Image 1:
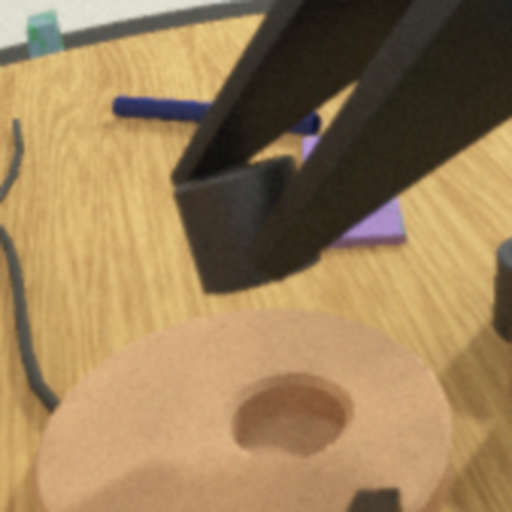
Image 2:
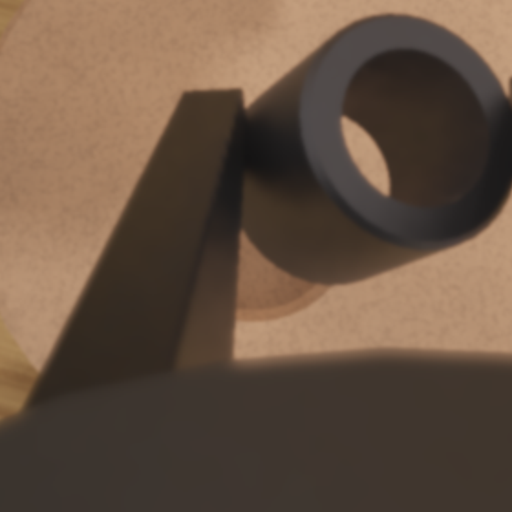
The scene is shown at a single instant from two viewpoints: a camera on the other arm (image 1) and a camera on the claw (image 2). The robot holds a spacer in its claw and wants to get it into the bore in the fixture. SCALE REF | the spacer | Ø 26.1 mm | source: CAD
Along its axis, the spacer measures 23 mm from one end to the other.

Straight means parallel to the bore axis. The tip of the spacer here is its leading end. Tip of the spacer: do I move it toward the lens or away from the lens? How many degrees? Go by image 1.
Away from the lens, 20°
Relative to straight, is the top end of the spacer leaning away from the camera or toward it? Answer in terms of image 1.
It leans 20 degrees away from the camera.
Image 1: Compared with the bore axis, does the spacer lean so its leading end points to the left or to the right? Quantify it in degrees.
9° right
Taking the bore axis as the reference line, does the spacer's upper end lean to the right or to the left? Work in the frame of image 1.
left
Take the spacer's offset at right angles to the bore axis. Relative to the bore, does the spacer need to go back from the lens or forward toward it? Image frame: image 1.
Forward toward the lens, 9.1 mm.
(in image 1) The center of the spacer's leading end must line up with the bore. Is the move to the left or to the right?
right
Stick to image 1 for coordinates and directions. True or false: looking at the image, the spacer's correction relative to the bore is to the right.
True
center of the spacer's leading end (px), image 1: (261, 274)
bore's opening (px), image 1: (286, 414)
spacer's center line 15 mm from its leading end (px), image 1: (242, 206)
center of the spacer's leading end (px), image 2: (325, 179)
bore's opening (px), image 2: (253, 218)
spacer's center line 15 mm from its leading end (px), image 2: (382, 146)
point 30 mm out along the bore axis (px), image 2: (252, 163)
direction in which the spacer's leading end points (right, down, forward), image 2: [-0.36, 0.29, 0.89]
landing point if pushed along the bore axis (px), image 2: (313, 234)
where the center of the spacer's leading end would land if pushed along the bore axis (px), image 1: (277, 390)
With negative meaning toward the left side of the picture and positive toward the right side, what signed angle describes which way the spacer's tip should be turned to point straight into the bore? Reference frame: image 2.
+22°
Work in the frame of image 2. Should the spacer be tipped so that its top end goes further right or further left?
left
